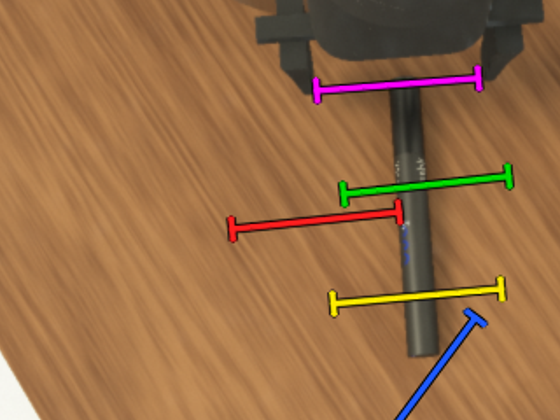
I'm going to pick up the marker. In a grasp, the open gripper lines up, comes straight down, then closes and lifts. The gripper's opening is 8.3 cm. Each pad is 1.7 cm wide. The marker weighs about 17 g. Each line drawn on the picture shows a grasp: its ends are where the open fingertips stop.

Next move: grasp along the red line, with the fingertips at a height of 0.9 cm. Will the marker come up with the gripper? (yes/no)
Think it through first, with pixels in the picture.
Open fingertips: (232, 229) and (398, 212)
Way in: a finger hits the marker at (408, 220).
Answer: no
